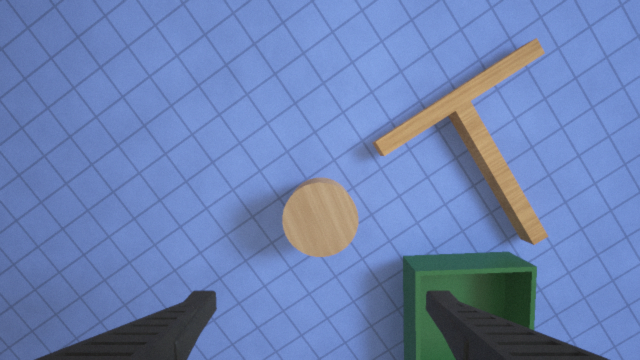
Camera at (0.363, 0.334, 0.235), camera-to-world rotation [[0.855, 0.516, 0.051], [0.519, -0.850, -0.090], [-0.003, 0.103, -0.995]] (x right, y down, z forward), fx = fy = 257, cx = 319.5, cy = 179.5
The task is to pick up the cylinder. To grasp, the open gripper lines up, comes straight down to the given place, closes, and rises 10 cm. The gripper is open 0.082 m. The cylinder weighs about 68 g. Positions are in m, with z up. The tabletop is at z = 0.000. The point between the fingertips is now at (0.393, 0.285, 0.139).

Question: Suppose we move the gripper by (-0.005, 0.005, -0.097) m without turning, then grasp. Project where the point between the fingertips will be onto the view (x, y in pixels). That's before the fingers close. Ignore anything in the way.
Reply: (318, 219)

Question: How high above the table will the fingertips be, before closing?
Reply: 0.042 m

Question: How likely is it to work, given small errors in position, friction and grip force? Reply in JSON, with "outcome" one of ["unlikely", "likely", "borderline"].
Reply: {"outcome": "borderline"}
